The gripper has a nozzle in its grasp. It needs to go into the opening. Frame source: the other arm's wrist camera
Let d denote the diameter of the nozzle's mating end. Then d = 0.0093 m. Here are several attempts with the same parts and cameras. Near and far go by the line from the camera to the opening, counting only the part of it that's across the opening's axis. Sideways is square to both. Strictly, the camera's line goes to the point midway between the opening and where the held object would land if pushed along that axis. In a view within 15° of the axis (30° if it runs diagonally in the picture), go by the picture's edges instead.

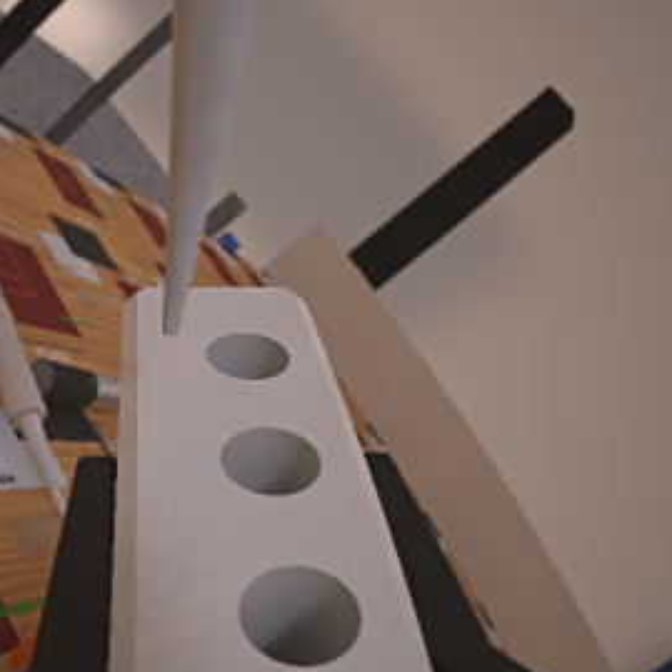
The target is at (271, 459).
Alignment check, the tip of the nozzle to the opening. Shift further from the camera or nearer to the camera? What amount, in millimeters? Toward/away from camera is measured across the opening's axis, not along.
Nearer, 8.4 mm

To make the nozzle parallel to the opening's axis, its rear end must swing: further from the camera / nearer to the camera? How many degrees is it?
Further, 2.4 degrees

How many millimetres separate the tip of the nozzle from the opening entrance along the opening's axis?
9.4 mm

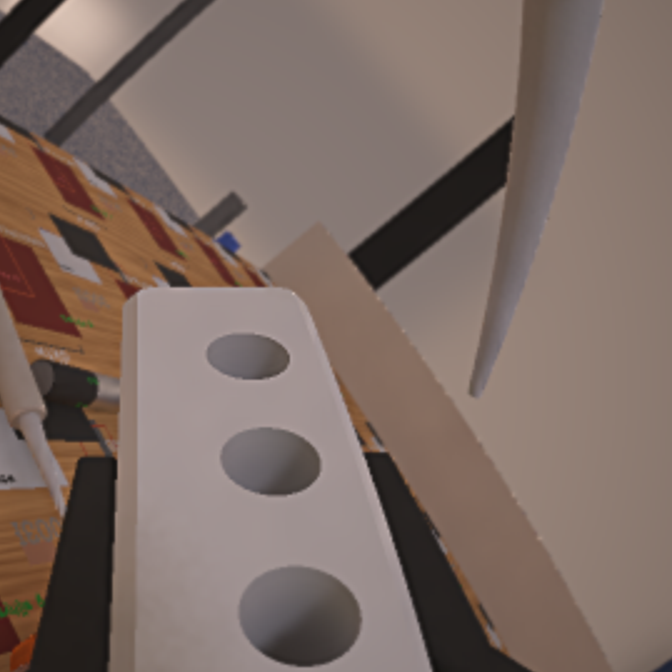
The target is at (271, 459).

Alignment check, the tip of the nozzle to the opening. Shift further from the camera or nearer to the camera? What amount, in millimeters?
Nearer, 21.2 mm

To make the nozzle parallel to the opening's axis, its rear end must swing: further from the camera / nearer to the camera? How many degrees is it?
Nearer, 3.0 degrees

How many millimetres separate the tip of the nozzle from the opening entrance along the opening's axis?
0.2 mm

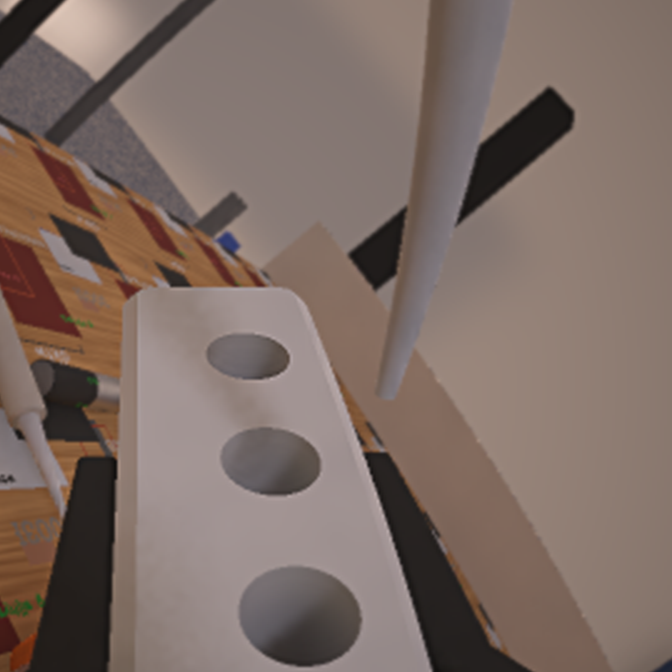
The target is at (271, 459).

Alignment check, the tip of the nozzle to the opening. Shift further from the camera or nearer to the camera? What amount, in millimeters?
Further, 5.6 mm

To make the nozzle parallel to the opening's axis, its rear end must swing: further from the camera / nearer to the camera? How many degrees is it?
Nearer, 14.1 degrees

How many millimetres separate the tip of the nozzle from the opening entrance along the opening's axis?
14.4 mm

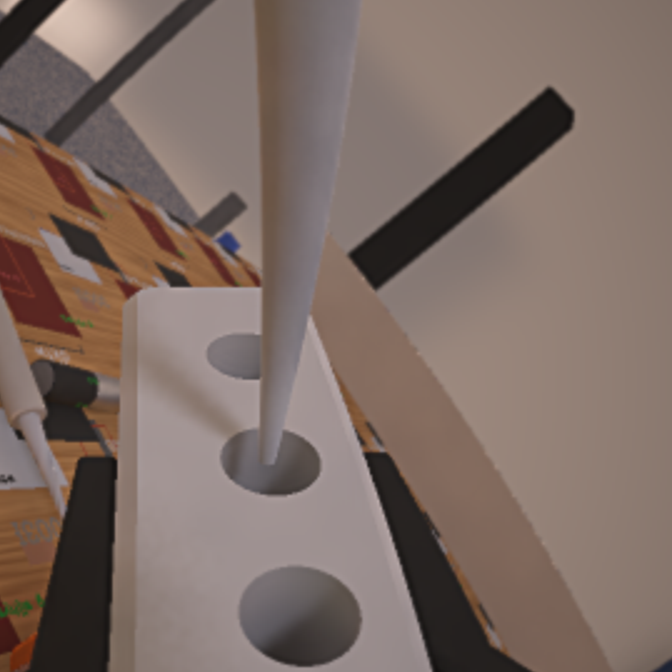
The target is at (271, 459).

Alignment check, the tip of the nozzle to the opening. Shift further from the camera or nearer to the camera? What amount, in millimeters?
Further, 0.2 mm

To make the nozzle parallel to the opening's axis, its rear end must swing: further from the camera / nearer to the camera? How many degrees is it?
Further, 0.1 degrees

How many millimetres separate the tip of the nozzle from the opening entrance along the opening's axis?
0.2 mm
